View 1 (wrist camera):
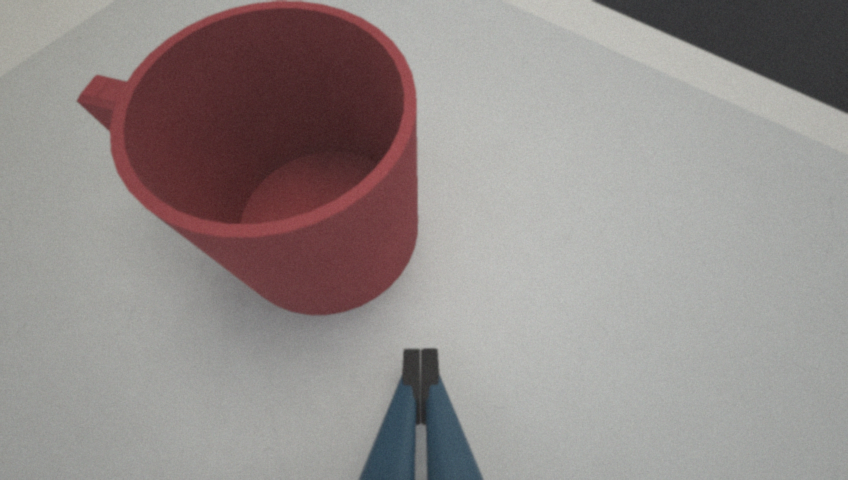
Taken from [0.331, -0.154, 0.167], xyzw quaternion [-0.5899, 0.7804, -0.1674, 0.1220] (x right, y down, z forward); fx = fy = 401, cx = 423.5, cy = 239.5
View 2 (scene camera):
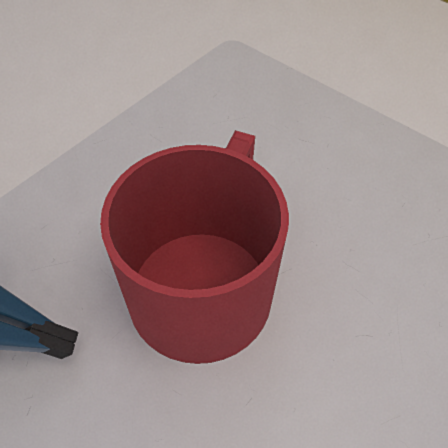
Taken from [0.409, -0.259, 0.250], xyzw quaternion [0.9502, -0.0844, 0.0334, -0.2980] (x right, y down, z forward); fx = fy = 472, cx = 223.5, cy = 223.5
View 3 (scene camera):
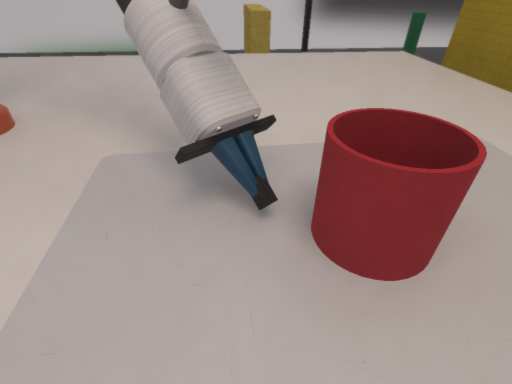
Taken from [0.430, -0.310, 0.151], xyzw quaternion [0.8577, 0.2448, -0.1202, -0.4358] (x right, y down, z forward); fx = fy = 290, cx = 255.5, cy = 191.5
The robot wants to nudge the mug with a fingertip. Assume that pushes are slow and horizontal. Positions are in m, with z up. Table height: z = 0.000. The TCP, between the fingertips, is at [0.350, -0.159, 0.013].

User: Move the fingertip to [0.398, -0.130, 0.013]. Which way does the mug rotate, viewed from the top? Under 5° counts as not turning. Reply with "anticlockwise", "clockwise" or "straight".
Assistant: clockwise

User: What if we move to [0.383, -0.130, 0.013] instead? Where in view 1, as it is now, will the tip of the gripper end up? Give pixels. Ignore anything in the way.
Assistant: [326, 296]
